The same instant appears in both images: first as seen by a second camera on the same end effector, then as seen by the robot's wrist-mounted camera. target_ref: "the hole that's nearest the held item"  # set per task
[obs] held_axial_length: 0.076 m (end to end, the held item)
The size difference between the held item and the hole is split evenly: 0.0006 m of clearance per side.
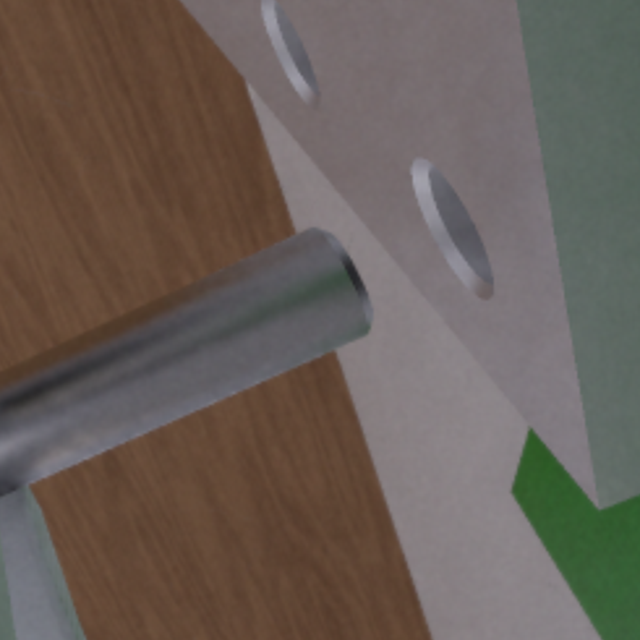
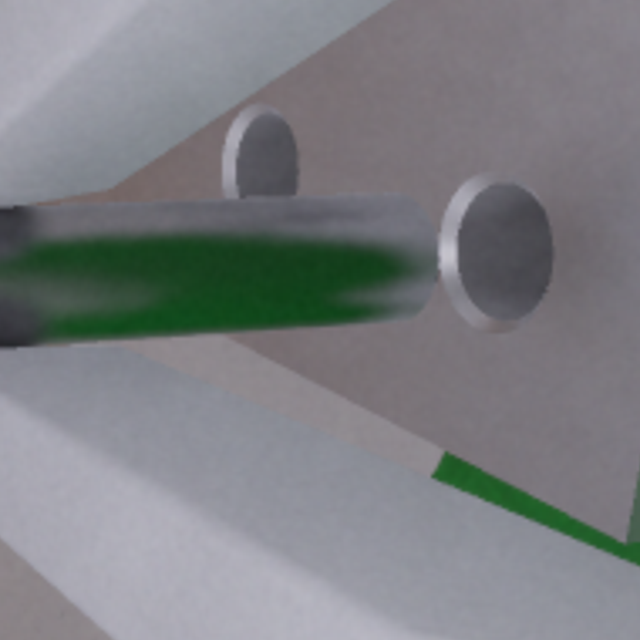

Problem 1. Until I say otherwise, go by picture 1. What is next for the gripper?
It's lined up and straight, so guide it straight in.

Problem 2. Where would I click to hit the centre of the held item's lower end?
(349, 276)

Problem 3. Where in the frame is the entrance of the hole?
(451, 228)

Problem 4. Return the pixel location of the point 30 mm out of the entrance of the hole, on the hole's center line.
(174, 354)

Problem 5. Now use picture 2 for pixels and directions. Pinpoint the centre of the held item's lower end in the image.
(404, 257)

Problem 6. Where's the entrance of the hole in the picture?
(493, 252)

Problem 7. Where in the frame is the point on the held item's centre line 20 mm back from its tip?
(225, 266)

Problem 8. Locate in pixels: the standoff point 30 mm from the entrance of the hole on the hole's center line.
(230, 266)

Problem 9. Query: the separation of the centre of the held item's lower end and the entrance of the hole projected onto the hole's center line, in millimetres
10.8

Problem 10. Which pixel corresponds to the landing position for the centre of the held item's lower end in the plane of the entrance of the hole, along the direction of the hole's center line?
(496, 252)

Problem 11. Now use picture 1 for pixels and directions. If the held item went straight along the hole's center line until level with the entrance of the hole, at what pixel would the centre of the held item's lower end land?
(453, 229)
